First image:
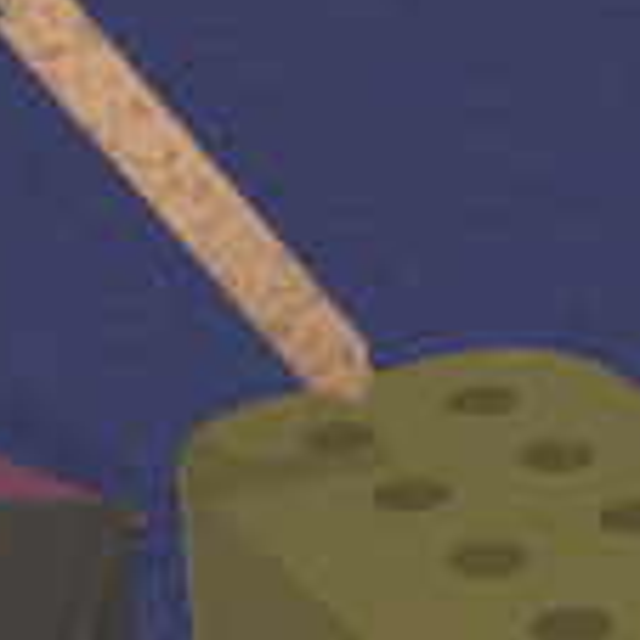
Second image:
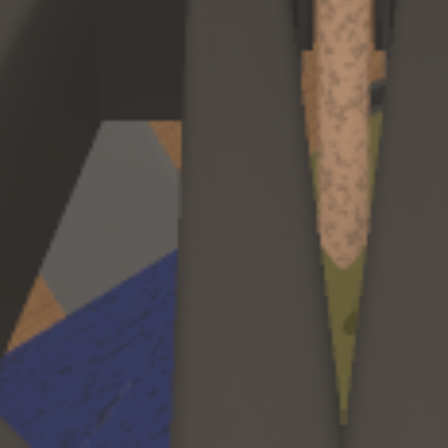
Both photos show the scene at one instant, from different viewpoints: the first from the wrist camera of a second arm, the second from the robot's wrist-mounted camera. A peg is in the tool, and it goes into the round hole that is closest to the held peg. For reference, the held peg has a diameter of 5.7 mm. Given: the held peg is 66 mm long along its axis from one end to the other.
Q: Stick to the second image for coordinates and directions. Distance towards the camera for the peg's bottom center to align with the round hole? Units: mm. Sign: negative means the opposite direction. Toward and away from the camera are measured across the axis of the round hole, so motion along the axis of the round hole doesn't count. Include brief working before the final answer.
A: The second image: bottom at [343, 262], round hole at [365, 315]
The first image: bottom at [362, 393], round hole at [339, 437]
Let g be the gap along the axis, d the offset away from the second image's camera, and s the offset to the right in the second image
s ≈ 1.0 mm
In the second image it looks 6.0 mm out along the axis: 0.91 g + 0.4 d = 6.0
In the first image it looks 2.0 mm across the axis (right is positive): 0.78 d - 0.63 s = 2.0
Solving: g = 5.1 mm, d = 3.4 mm
Answer: 3.4
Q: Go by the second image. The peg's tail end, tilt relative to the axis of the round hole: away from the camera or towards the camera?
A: towards
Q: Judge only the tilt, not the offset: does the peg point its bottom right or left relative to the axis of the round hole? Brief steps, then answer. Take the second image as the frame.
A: Bottom at [343, 262]
30 mm back along its center line: [343, 29]
If it were straight, that would be at [209, 39]
The difference has a component of 116.9 px right
At about 9.14 px/mm, that's 116.9 / 9.14 = 12.8 mm
Its tail end leans asin(12.8 / 30) = 25° that way, so its bottom points left
Answer: left
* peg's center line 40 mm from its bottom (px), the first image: [45, 25]
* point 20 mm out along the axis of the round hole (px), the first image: [322, 205]
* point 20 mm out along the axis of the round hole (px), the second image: [274, 165]
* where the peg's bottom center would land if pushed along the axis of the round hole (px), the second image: [365, 299]
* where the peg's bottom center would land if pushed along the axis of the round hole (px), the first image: [365, 450]
